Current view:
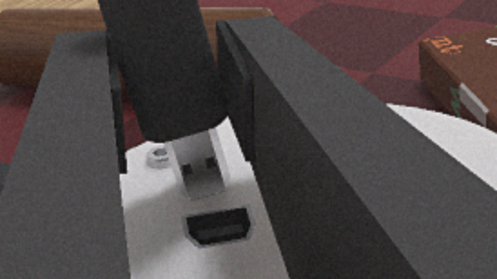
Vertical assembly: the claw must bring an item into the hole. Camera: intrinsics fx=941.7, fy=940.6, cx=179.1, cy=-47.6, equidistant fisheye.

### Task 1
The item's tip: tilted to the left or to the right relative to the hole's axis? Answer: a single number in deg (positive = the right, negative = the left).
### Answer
8
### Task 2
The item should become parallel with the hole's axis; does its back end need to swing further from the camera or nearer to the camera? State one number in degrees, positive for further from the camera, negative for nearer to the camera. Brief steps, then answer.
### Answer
If it were straight, the item would be seen about 60° from end-on
It's seen about 57° from end-on
Its back end leans 60 - 57 = 3° nearer to the camera, so its tip points further from the camera
Answer: 3
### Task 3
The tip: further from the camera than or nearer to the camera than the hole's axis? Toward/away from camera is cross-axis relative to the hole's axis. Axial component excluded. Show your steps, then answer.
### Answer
Tip at [205, 184], hole at [219, 226]
Gap along the axis ≈ 0.7 mm
Pushed straight in, it lands at [205, 188]
Its miss has a component of 40.4 px further from the camera
Scale that way ≈ 3.51 px/mm
Offset = 40.4 / 3.51 = 11.5 mm
Answer: Further
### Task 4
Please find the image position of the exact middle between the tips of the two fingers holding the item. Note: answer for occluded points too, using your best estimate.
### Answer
[166, 61]
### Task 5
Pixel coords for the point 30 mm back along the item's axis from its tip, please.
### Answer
[150, 8]
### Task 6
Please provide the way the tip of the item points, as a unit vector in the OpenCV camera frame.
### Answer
[0.26, 0.91, 0.33]
